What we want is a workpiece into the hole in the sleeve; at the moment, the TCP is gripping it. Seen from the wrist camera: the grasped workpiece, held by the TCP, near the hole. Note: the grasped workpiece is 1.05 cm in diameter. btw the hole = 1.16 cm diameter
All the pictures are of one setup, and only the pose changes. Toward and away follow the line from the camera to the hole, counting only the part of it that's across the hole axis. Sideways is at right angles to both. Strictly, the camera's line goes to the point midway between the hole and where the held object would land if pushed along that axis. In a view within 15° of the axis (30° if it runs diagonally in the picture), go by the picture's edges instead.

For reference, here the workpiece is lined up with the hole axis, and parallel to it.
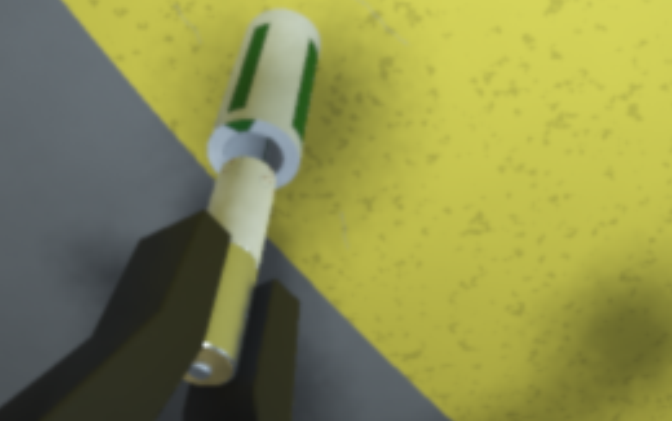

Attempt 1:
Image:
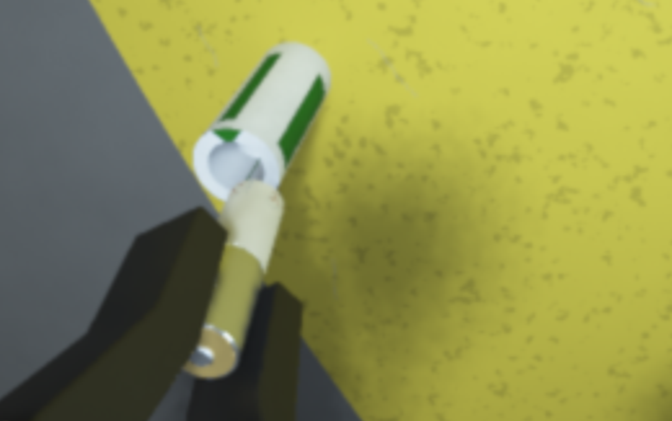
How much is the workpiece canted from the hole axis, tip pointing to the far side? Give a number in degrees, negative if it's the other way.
7.1
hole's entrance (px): (235, 167)
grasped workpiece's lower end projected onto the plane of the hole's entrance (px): (266, 185)

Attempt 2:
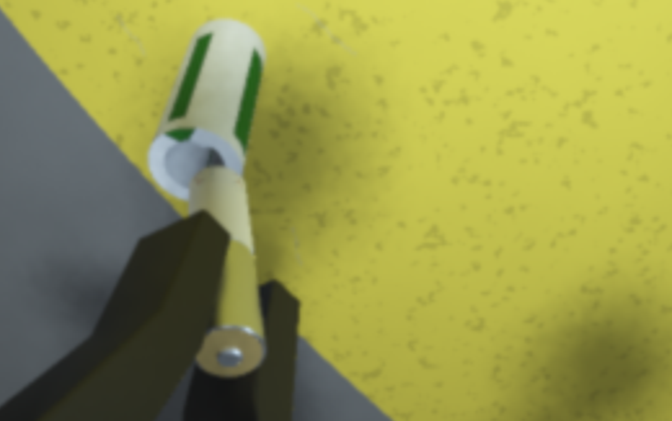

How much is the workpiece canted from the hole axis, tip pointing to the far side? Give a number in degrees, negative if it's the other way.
8.1

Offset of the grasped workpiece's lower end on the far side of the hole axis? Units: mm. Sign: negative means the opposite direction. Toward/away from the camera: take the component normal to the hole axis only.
3.0
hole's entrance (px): (194, 166)
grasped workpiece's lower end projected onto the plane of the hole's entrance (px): (217, 185)

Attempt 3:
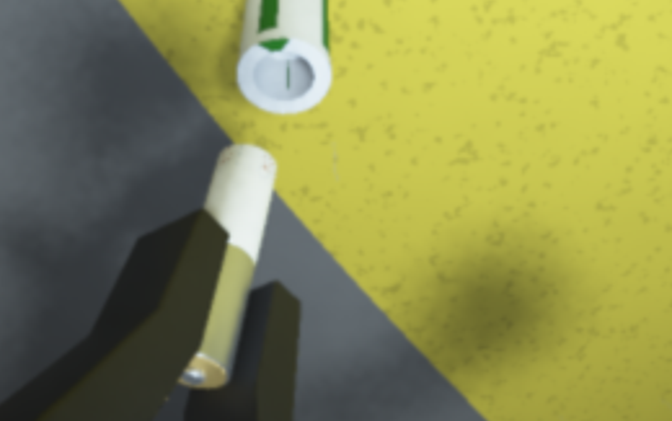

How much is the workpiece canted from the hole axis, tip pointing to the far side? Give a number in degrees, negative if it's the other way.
-5.1

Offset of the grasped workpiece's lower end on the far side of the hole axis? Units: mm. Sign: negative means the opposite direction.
9.6
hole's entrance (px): (283, 76)
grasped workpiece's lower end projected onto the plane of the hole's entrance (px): (252, 114)

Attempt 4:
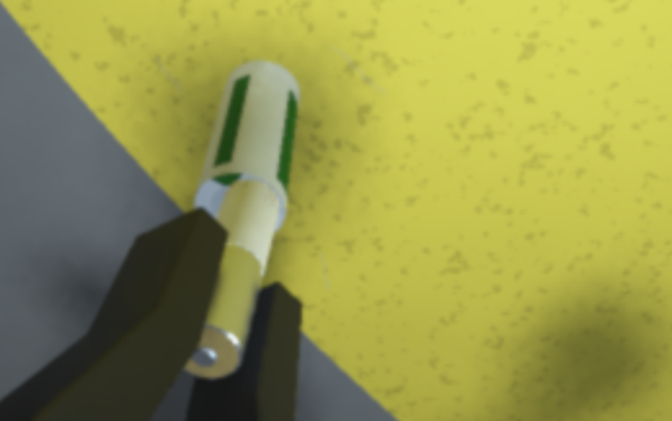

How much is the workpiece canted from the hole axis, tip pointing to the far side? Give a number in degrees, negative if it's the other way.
8.7

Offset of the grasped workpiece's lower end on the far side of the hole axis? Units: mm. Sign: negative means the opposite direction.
-5.5
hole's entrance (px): (239, 208)
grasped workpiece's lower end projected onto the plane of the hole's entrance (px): (254, 188)

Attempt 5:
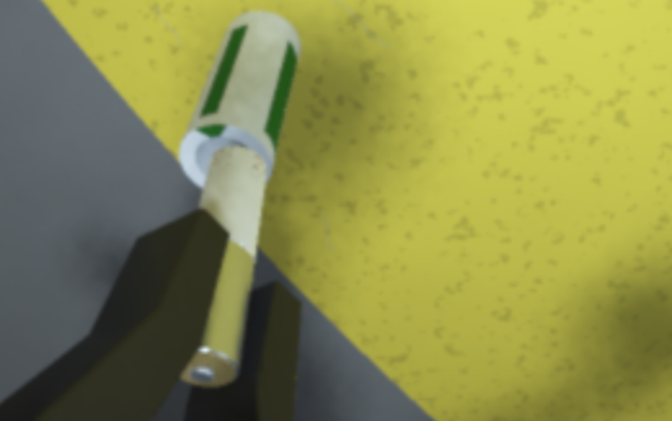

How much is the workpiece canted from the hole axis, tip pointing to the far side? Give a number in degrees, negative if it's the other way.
-3.2

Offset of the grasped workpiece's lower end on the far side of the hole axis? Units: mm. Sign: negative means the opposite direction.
-3.0
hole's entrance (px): (225, 161)
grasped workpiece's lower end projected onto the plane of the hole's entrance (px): (241, 154)

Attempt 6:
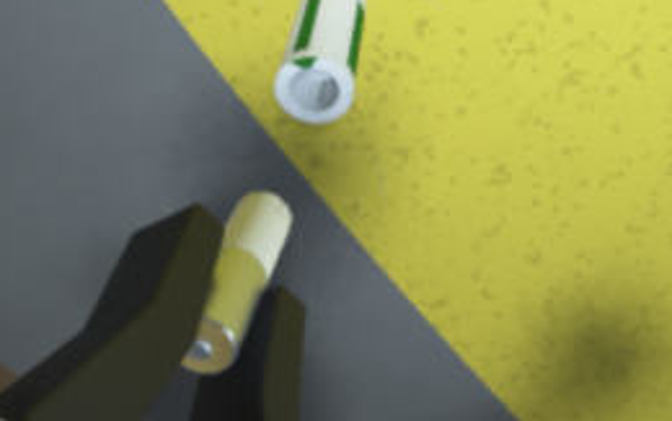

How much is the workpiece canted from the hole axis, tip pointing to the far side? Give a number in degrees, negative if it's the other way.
13.8

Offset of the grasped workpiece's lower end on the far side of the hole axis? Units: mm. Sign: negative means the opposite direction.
4.2
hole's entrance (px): (313, 90)
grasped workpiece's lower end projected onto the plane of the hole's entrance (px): (293, 101)

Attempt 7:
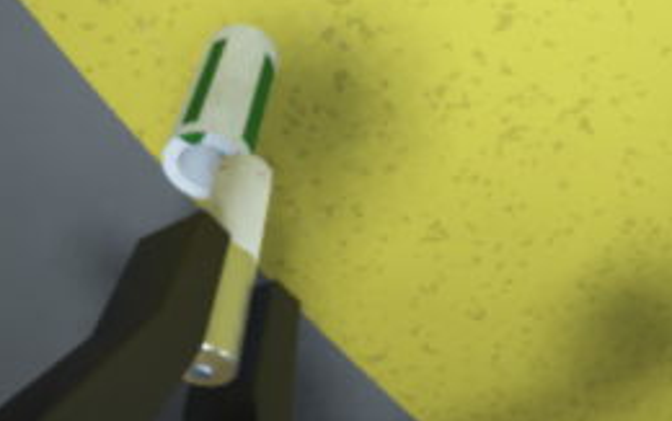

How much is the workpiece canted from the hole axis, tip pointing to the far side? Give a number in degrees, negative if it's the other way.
-1.2

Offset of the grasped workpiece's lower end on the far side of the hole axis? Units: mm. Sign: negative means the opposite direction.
-10.3
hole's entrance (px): (205, 166)
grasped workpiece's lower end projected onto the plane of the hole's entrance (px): (252, 139)
